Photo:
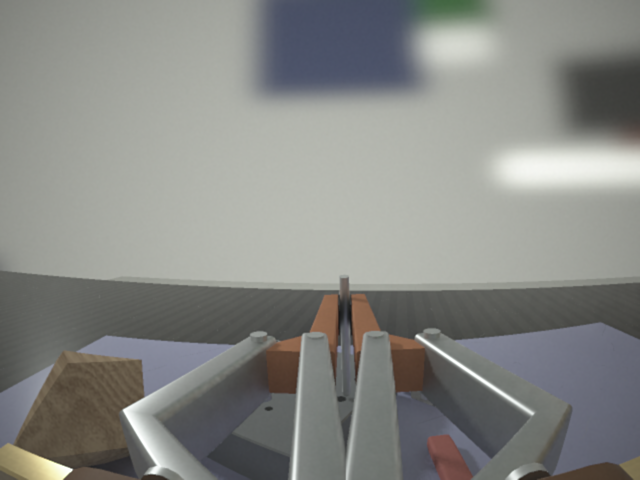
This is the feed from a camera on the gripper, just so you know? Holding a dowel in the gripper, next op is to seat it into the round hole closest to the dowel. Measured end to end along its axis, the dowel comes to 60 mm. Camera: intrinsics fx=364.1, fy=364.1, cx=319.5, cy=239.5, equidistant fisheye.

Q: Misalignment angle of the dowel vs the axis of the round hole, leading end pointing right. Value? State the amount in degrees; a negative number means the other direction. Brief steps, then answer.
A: Leading end at (346, 395)
50 mm back along its center line: (344, 299)
If it were straight, that would be at (345, 293)
The difference has a component of 1.0 px left
At about 2.36 px/mm, that's 1.0 / 2.36 = 0.4 mm
Its back end leans asin(0.4 / 50) = 0° that way
Answer: 0
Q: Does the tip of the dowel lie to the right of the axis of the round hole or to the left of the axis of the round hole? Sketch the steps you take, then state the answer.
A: Leading end at (346, 395), round hole at (340, 398)
Gap along the axis ≈ 1.1 mm
Pushed straight in, it lands at (346, 397)
Its miss has a component of 5.9 px right
Scale that way ≈ 2.13 px/mm
Offset = 5.9 / 2.13 = 2.8 mm
Answer: right
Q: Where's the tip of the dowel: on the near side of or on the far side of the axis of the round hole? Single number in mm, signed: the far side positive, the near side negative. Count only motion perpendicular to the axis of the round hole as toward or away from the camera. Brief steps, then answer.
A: Leading end at (346, 395), round hole at (340, 398)
Gap along the axis ≈ 1.1 mm
Pushed straight in, it lands at (346, 397)
Its miss has a component of 1.4 px to the far side
Scale that way ≈ 1.0 px/mm
Offset = 1.4 / 1.0 = 1.4 mm
Answer: +1.4
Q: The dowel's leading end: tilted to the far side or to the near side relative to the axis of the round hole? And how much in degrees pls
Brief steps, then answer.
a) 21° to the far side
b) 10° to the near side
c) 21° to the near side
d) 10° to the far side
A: Leading end at (346, 395)
50 mm back along its center line: (344, 299)
If it were straight, that would be at (345, 293)
The difference has a component of 4.4 px to the near side
At about 0.53 px/mm, that's 4.4 / 0.53 = 8.3 mm
Its back end leans asin(8.3 / 50) = 10° that way, so its leading end points to the far side
Answer: d
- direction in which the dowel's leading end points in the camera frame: [0.05, 0.97, 0.23]
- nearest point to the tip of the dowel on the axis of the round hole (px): (340, 396)
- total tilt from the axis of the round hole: 10°
